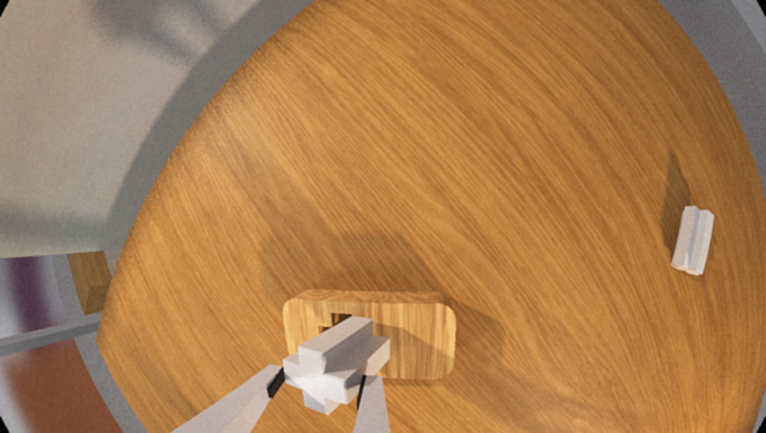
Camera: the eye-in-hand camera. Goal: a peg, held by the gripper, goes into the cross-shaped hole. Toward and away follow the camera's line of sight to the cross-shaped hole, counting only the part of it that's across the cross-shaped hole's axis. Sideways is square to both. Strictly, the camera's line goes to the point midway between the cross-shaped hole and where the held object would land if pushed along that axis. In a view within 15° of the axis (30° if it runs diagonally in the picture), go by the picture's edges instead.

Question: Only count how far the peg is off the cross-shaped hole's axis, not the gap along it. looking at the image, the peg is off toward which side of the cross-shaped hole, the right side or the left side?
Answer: the right side
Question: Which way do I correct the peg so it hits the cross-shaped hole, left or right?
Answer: left
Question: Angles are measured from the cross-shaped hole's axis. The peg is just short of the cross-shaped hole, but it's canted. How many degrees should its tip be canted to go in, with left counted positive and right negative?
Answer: +11.1°
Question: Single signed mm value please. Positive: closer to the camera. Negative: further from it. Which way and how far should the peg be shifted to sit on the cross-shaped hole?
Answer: -11
